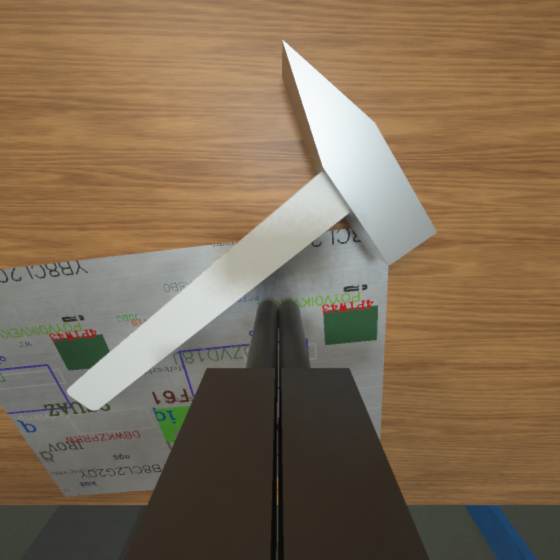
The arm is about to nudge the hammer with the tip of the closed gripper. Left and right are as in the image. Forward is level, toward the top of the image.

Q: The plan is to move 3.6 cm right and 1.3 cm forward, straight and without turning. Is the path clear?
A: Yes.
